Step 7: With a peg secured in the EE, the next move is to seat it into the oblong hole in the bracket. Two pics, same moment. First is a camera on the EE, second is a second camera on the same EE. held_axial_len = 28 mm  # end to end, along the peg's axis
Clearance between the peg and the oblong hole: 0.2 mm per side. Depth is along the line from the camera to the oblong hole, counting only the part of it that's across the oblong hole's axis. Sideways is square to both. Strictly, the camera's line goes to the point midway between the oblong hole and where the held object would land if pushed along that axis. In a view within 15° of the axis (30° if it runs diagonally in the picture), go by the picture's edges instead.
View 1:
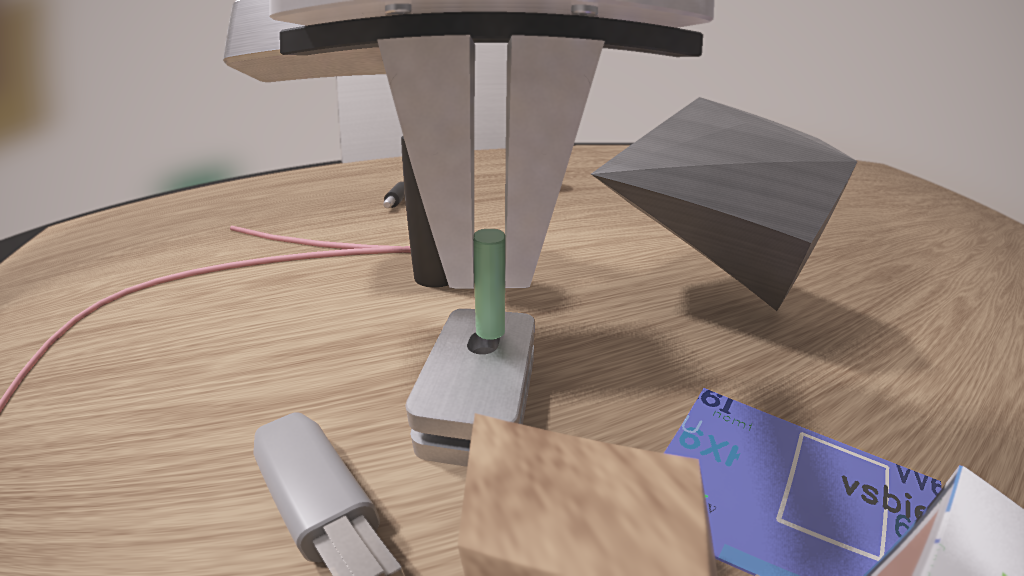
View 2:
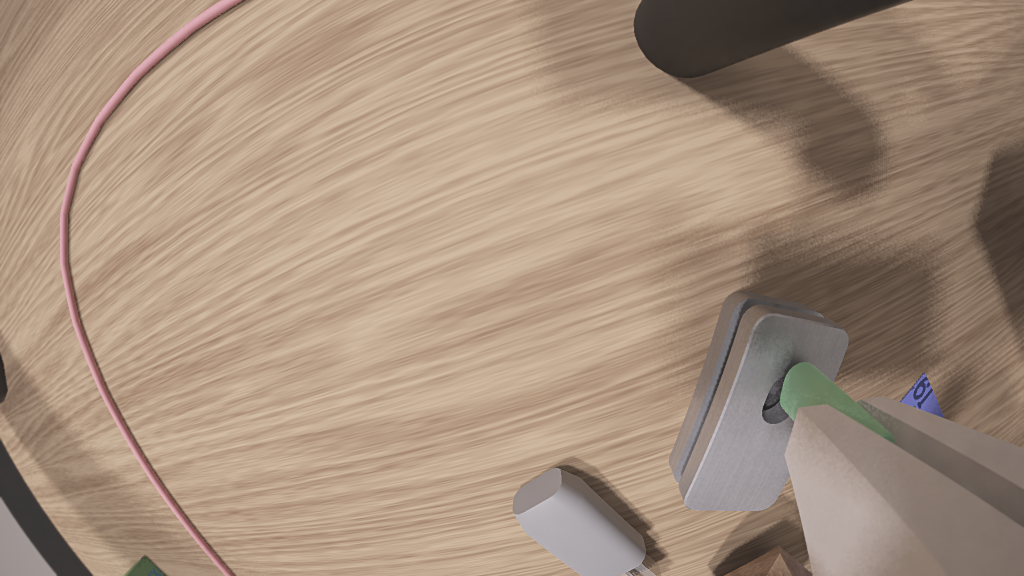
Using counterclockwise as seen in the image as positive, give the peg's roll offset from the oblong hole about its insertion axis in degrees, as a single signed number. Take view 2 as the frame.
10.4
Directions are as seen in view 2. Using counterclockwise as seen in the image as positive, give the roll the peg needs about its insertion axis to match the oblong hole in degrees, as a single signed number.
-10.4
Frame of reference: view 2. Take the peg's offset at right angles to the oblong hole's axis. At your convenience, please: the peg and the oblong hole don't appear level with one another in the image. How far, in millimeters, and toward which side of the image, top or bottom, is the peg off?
Toward the top, 4.3 mm
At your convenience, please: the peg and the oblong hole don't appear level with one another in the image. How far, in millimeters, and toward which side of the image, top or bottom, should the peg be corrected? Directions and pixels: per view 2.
Toward the bottom, 4.3 mm
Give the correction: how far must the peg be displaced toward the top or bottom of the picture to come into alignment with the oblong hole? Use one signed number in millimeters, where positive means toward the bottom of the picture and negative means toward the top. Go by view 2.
+4.3 mm
